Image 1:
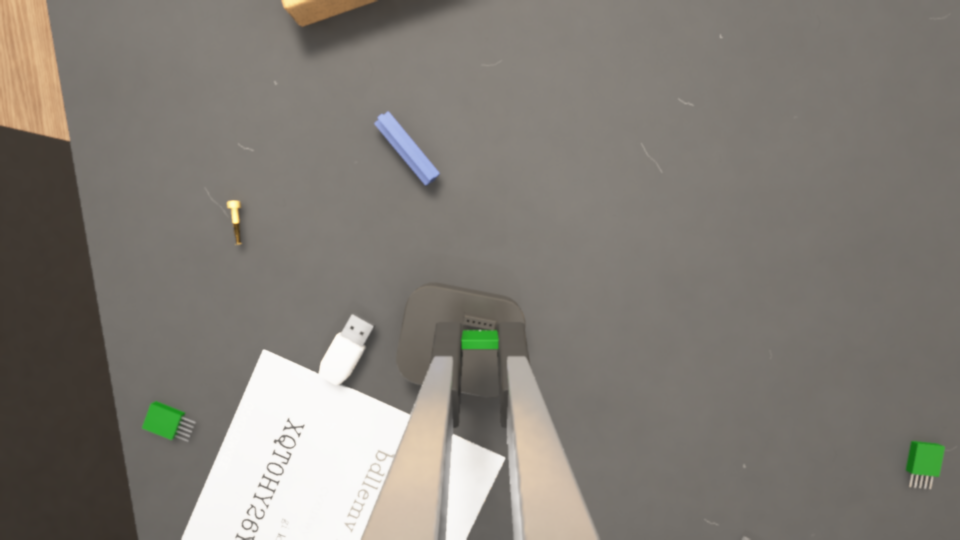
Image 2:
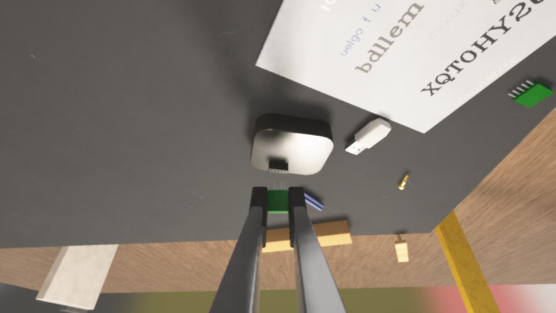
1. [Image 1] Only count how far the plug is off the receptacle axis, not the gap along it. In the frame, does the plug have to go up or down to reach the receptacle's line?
It has to go up in the frame.
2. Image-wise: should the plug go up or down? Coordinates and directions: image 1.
Up
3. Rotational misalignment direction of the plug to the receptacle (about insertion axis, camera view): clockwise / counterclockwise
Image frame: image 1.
counterclockwise
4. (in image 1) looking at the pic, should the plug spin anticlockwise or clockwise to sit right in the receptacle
clockwise
